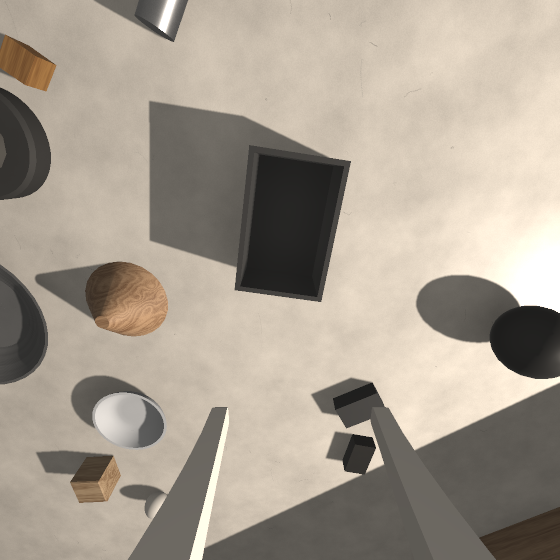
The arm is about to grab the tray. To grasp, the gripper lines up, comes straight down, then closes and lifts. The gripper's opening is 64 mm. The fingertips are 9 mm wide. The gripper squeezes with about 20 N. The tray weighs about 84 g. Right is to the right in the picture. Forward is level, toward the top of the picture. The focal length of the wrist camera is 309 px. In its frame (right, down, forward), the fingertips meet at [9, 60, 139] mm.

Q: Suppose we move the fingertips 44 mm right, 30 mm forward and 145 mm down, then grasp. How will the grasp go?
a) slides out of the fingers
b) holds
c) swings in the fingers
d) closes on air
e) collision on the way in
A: b

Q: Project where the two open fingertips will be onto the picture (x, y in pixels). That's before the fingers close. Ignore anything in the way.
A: [305, 258] and [381, 257]
